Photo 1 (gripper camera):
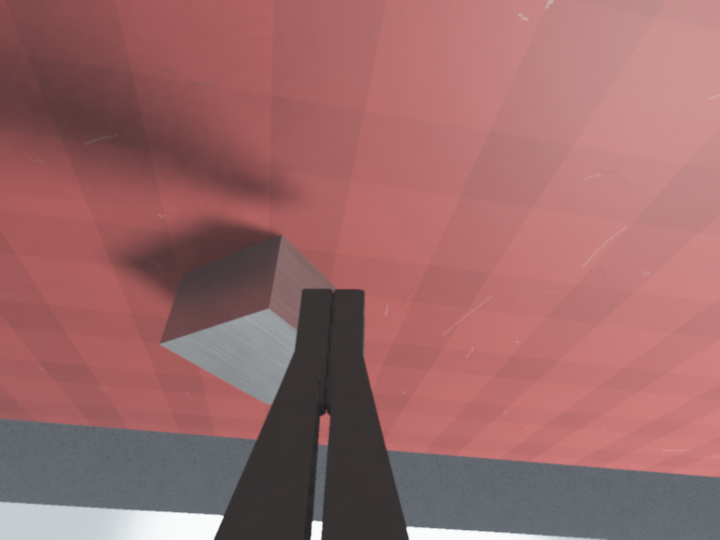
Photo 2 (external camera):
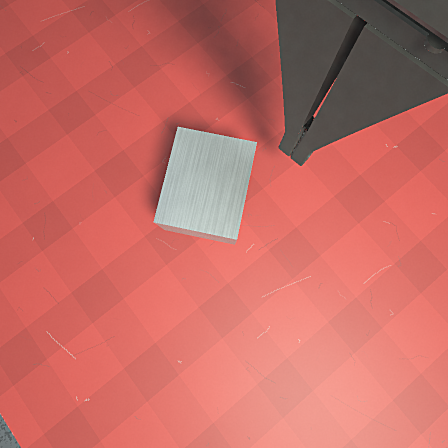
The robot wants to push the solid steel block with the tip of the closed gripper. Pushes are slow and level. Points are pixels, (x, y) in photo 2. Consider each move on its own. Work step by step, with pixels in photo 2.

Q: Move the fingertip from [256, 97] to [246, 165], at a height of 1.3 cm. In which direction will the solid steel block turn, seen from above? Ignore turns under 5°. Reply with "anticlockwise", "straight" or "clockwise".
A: Center of mass: [207, 188]
Looking along the push, its line passes 2.2 cm left of the center of mass.
Pushing on the left turns it clockwise.
Answer: clockwise

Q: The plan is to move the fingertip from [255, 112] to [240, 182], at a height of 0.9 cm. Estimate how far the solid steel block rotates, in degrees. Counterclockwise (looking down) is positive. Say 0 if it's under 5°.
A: Center of mass: [207, 188]
Looking along the push, its line passes 1.9 cm left of the center of mass.
Pushing on the left turns it clockwise.
Answer: -26
